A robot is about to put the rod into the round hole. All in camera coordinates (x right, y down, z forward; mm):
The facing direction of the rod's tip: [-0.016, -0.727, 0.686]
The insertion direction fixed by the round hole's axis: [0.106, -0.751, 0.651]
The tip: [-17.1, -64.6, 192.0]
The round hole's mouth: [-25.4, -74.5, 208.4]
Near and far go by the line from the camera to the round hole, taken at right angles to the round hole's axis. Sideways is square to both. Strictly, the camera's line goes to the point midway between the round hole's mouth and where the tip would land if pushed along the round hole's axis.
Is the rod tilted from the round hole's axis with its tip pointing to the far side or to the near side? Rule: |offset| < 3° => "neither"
Far side
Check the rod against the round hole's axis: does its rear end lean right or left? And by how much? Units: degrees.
Right, 6°
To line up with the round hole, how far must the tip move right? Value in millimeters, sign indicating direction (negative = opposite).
-7.5
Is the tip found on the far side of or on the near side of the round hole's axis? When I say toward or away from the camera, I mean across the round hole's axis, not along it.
Near side
